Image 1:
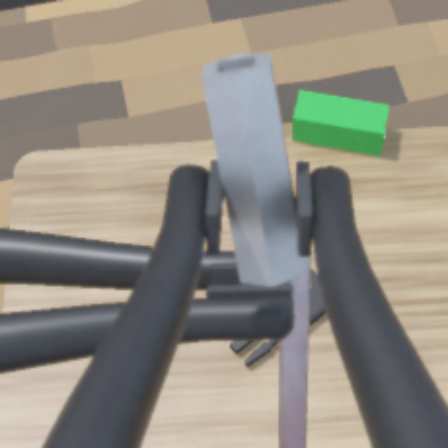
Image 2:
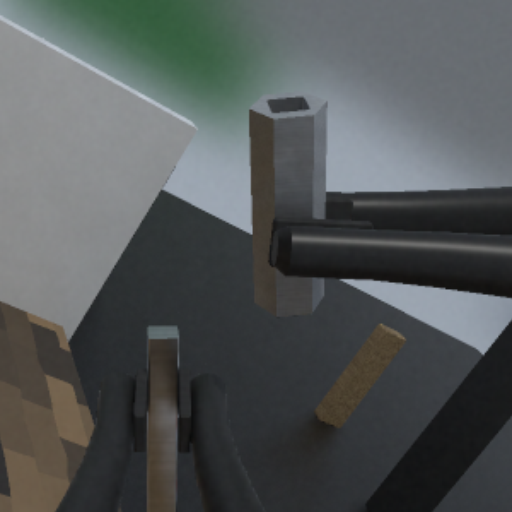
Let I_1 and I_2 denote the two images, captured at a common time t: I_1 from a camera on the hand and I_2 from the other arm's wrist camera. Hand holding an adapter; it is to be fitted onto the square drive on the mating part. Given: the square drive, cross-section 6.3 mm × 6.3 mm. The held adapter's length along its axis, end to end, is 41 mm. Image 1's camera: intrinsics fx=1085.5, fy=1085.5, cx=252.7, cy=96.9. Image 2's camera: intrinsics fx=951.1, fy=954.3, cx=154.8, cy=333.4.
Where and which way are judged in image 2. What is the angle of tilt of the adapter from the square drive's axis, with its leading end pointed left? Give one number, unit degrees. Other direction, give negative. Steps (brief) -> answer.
Leading end at [289, 300]
30 mm back along its center line: [288, 160]
If it were straight, that would be at [299, 151]
The difference has a component of 12.0 px left
At about 5.45 px/mm, that's 12.0 / 5.45 = 2.2 mm
Its tail end leans asin(2.2 / 30) = 4° that way, so its leading end points right
Answer: -4
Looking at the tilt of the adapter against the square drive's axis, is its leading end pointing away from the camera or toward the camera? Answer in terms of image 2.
Away
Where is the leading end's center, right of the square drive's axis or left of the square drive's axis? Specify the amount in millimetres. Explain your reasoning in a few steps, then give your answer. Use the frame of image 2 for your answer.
Leading end at [289, 300], square drive at [163, 332]
Gap along the axis ≈ 8.7 mm
Pushed straight on, it lands at [286, 340]
Its miss has a component of 123.6 px right
Scale that way ≈ 4.88 px/mm
Offset = 123.6 / 4.88 = 25.3 mm
Answer: Right, 25.3 mm
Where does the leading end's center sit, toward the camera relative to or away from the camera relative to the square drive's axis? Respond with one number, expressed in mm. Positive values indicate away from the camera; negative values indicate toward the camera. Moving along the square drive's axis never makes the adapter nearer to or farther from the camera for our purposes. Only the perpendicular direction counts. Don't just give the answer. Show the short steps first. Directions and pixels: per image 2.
Image 2: leading end at [289, 300], square drive at [163, 332]
Image 1: leading end at [273, 270], square drive at [295, 242]
Let g be the gap along the axis, d the offset away from image 2's camera, and s the offset to the right in image 2
s ≈ 25.3 mm
In image 2 it looks 6.6 mm out along the axis: 0.92 g + 0.4 d - 0.03 s = 6.6
In image 1 it looks -4.1 mm across the axis (right is positive): 1.0 d - 0.09 s = -4.1
Solving: g = 8.8 mm, d = -1.8 mm
Answer: -1.8
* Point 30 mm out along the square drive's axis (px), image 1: [297, 112]
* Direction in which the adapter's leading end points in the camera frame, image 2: [0.08, 0.83, 0.55]
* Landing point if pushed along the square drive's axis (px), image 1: [272, 309]
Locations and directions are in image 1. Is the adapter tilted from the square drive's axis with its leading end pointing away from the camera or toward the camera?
Toward
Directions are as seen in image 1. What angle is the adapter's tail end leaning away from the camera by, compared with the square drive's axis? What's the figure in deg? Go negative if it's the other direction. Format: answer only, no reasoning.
5
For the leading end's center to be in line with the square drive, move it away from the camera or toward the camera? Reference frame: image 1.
Away
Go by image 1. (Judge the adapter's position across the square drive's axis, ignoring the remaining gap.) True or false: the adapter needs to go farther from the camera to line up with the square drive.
True
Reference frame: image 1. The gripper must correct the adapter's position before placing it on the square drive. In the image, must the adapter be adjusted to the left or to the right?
To the right
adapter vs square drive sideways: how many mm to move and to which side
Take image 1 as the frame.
4.3 mm, right
